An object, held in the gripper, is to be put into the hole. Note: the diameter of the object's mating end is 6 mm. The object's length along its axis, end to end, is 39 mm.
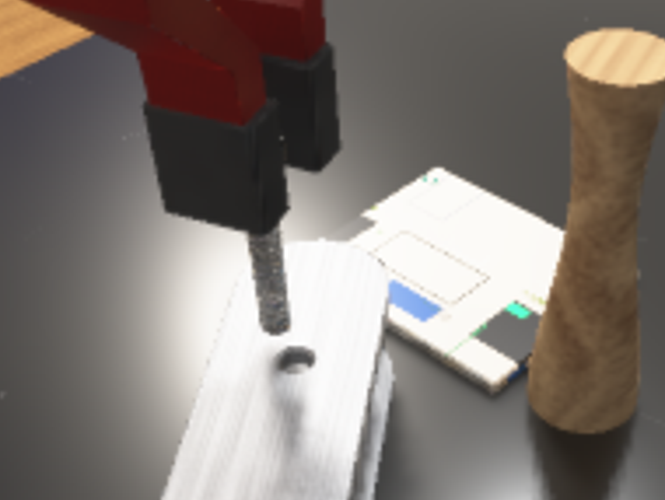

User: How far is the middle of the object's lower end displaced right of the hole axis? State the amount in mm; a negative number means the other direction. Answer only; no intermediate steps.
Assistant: -2.6
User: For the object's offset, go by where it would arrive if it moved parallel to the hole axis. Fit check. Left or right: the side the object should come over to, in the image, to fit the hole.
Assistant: Right
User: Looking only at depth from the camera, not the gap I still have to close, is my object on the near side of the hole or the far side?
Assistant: It's on the far side.
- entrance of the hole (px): [295, 359]
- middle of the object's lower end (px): [276, 325]
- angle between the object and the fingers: 0°
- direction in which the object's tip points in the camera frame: [0.02, 0.72, 0.69]
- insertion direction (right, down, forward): [0.02, 0.72, 0.69]
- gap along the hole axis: 4.2 mm
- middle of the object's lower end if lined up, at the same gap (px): [293, 342]
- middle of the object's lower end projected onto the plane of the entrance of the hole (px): [278, 342]
